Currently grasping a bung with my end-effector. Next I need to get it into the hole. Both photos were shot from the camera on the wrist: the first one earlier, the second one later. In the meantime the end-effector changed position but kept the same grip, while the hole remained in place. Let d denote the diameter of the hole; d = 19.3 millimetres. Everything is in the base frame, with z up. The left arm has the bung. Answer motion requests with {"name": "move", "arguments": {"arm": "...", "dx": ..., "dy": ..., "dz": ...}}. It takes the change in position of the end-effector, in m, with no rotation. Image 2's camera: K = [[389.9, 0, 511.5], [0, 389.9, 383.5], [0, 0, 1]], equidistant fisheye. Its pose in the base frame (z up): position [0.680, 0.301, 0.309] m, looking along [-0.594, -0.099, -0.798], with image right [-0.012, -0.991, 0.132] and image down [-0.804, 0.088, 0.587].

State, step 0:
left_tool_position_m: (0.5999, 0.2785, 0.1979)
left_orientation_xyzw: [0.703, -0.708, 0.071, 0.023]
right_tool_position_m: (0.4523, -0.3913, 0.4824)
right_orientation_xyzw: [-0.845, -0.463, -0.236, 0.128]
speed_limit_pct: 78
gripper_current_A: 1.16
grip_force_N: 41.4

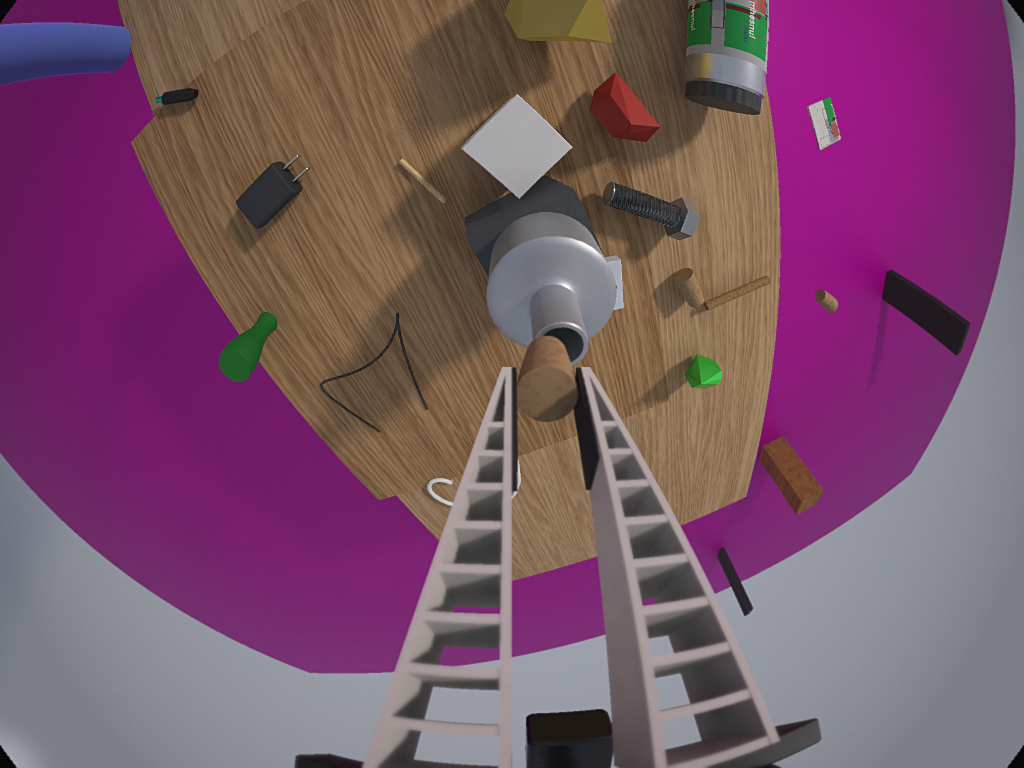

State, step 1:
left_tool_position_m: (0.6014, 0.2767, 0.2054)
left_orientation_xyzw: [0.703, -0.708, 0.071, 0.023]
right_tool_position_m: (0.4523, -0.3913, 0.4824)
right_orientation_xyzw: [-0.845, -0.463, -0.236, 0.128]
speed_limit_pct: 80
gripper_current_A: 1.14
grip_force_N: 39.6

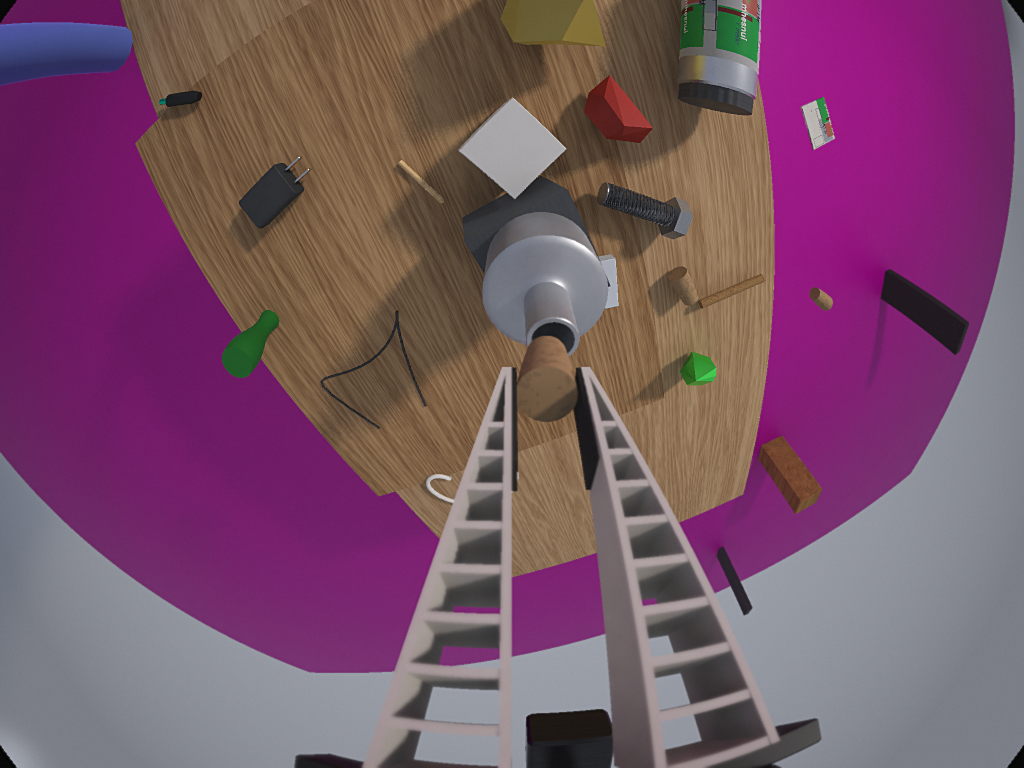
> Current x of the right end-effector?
0.4523
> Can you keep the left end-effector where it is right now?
{"name": "move", "arguments": {"arm": "left", "dx": 0.0000, "dy": 0.0000, "dz": 0.0000}}
